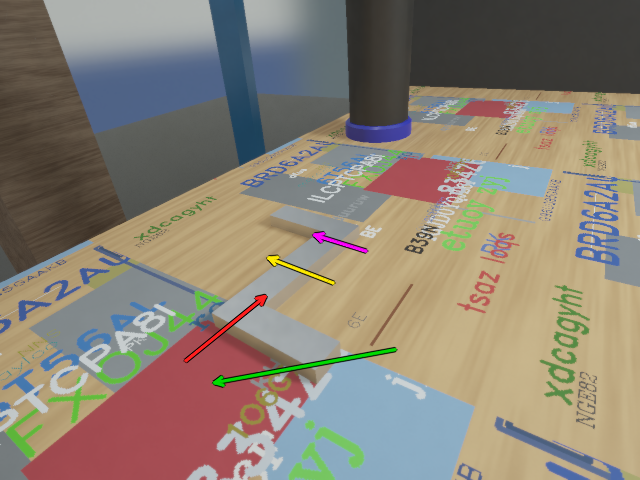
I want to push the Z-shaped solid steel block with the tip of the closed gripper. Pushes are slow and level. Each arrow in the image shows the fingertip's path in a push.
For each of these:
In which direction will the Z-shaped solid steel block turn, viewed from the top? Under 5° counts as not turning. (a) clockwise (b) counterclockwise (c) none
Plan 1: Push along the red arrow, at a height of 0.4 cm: c
